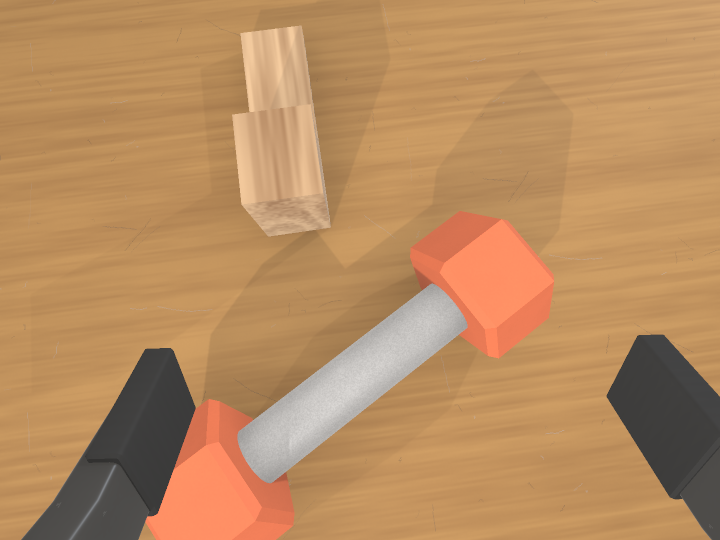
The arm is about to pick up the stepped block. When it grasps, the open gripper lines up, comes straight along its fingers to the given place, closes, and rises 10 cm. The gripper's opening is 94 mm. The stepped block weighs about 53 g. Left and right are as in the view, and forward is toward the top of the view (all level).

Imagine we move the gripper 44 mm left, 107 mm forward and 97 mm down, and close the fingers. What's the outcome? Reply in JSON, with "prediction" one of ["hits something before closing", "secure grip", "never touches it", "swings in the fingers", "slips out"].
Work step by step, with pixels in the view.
Open fingertips: (194, 138) and (384, 134)
Their height above the table: 13 mm
Way in: clear.
The fingers overlap it by 58 mm from their tips.
Width at the pads: 34 mm
Once gripped, the pads press on it about 5° from head-on.
Weight: about 53 g
Center of mass: (285, 149)
The pads can hold that.
Answer: {"prediction": "secure grip"}

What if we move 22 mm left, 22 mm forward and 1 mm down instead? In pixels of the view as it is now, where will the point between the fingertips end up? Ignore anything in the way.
(305, 275)

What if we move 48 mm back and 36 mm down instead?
(392, 539)

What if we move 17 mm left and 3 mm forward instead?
(325, 359)

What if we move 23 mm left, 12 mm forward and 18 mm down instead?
(310, 321)
